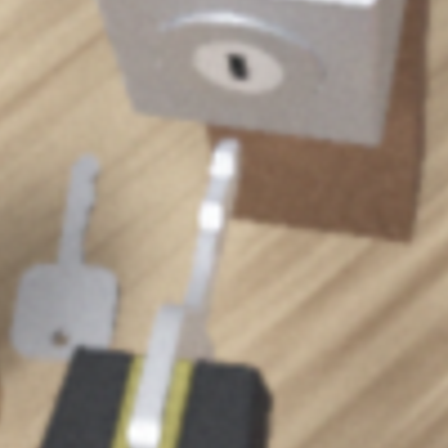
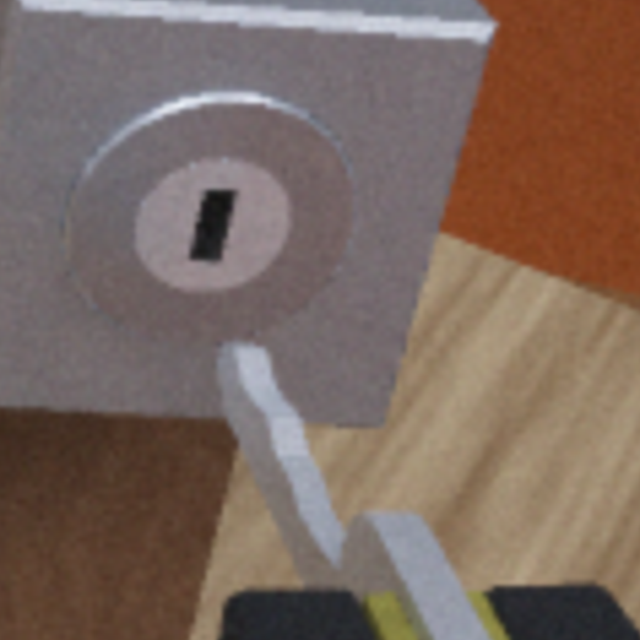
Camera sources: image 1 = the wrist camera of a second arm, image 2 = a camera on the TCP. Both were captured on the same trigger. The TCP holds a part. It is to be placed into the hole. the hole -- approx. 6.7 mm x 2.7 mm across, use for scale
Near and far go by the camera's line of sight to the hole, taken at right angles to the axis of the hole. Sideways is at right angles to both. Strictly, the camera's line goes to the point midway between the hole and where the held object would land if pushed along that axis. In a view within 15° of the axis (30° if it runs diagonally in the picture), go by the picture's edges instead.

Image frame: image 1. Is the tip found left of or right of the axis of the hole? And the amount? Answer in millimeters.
right, 1.3 mm
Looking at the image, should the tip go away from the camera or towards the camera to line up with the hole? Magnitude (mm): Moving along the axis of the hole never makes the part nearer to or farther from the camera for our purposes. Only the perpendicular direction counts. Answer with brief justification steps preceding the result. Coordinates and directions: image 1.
Image 1: tip at (231, 144), hole at (238, 67)
Image 2: tip at (233, 354), hole at (212, 225)
Let g be the gap along the axis, d the offset away from image 1's camera, and s the offset to the right in image 1
s ≈ 1.3 mm
In image 1 it looks 10.6 mm out along the axis: 0.86 g + 0.5 d = 10.6
In image 2 it looks -3.0 mm across the axis (right is positive): -0.71 d + 0.7 s = -3.0
Solving: g = 9.1 mm, d = 5.5 mm
Answer: towards, 5.5 mm
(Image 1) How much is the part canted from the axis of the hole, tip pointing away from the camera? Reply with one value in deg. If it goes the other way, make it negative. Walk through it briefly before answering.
If it were straight, the part would be seen about 63° from end-on
It's seen about 63° from end-on
Its rear end leans 63 - 63 = 0°
Answer: 0
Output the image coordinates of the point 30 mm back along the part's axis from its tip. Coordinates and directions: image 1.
(187, 343)
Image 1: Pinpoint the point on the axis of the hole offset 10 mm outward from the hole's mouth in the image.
(224, 130)
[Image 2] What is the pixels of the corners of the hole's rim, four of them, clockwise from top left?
(204, 188), (237, 190), (220, 262), (187, 260)
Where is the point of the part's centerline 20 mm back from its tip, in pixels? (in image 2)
(319, 533)
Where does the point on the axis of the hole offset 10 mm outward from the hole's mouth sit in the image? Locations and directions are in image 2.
(250, 300)
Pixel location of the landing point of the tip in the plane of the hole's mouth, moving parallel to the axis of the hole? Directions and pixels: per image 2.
(200, 284)
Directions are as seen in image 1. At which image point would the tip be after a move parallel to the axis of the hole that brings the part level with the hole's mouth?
(243, 88)
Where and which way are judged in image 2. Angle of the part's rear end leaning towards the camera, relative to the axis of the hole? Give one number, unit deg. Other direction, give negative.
0
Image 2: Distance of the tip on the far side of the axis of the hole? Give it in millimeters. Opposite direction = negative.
+4.8
